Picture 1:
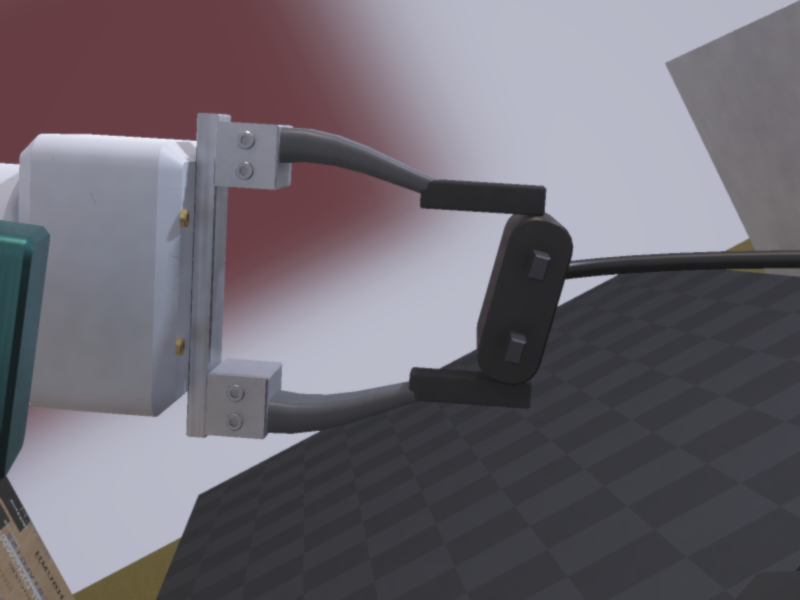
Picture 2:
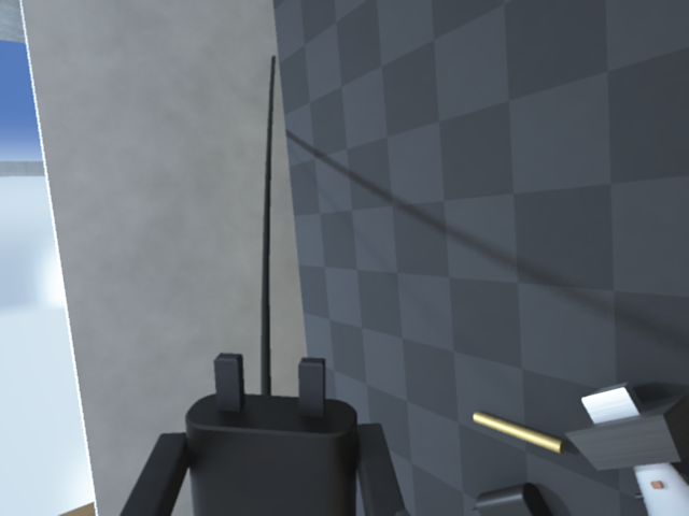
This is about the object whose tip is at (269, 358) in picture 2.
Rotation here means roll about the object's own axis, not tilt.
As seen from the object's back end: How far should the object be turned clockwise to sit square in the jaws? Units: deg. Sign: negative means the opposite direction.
12

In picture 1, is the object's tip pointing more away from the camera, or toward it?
Toward

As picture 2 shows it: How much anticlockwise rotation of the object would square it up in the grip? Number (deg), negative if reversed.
12

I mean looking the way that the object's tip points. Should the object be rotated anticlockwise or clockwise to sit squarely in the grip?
Clockwise
